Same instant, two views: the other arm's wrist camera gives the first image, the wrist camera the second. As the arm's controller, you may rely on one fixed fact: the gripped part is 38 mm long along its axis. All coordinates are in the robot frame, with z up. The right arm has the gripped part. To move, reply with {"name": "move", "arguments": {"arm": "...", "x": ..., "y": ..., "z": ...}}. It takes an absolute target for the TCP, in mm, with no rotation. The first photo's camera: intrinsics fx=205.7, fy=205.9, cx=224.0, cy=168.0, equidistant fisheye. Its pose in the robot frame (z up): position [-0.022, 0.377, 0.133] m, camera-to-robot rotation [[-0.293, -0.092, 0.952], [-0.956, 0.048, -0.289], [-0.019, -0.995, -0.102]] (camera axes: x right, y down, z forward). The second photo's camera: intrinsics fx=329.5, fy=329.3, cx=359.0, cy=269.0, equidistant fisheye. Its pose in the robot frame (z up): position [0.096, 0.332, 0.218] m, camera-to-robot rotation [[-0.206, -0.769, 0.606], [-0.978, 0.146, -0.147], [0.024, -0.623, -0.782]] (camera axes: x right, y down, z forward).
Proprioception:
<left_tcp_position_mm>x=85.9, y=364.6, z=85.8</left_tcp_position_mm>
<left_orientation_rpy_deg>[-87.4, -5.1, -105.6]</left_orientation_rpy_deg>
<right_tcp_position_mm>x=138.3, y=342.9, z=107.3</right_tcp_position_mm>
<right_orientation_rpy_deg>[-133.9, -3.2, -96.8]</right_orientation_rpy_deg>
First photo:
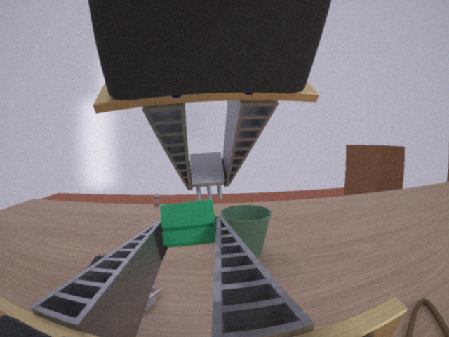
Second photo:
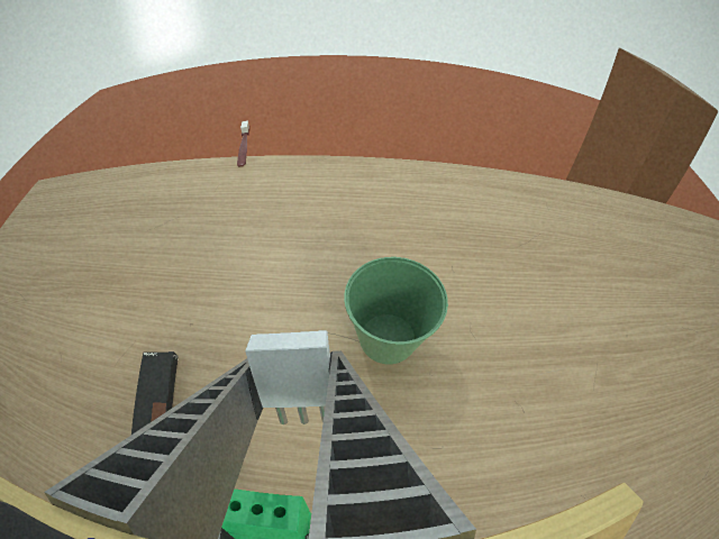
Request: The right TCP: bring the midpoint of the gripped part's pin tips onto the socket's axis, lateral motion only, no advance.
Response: {"name": "move", "arguments": {"arm": "right", "x": 110.1, "y": 363.6, "z": 120.7}}
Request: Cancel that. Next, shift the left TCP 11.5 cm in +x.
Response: {"name": "move", "arguments": {"arm": "left", "x": 200.9, "y": 364.6, "z": 85.8}}
